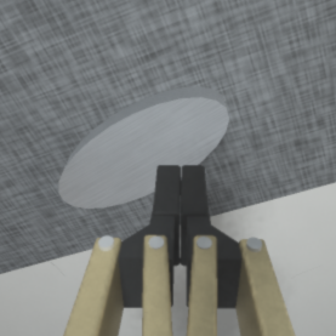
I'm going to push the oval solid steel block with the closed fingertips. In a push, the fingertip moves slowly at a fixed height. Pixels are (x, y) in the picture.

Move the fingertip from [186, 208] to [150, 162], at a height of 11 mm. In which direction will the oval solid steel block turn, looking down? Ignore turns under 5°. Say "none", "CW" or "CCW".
none
